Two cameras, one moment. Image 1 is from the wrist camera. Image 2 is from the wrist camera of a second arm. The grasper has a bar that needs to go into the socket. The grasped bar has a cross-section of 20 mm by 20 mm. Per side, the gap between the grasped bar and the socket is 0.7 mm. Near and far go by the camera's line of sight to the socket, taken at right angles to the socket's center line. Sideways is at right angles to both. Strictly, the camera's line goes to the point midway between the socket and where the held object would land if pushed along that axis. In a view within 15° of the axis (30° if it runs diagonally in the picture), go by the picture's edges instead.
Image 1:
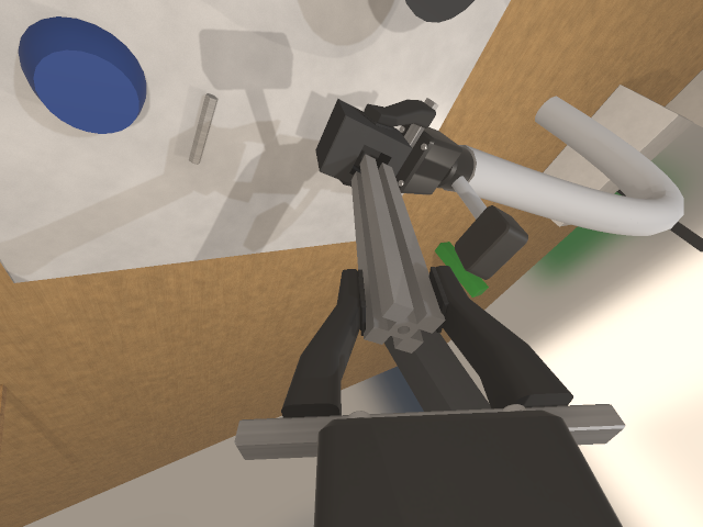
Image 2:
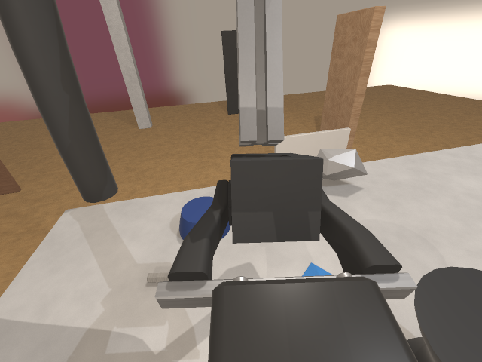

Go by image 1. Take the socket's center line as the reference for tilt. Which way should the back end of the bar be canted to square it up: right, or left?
It should be canted right.
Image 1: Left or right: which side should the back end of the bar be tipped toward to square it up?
Right
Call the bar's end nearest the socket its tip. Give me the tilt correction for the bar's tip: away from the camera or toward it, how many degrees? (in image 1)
Toward the camera, 6°
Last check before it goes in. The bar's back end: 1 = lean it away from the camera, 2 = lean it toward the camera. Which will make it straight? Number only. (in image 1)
1
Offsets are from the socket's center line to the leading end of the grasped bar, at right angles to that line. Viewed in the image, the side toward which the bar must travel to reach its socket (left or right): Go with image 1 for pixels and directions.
Right
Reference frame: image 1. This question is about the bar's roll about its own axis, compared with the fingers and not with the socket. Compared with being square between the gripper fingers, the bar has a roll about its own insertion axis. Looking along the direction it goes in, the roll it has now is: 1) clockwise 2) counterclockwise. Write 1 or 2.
1
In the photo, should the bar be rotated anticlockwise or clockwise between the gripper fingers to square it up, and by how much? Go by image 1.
It should be rotated 28° anticlockwise between the fingers.
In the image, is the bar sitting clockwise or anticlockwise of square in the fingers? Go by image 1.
clockwise
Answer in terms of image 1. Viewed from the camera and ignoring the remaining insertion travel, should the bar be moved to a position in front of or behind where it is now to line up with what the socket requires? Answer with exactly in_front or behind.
in_front
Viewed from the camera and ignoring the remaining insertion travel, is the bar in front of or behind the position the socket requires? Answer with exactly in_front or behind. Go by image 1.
behind
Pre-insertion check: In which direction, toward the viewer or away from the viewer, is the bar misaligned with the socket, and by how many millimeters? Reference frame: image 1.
Away from the viewer, 2.6 mm
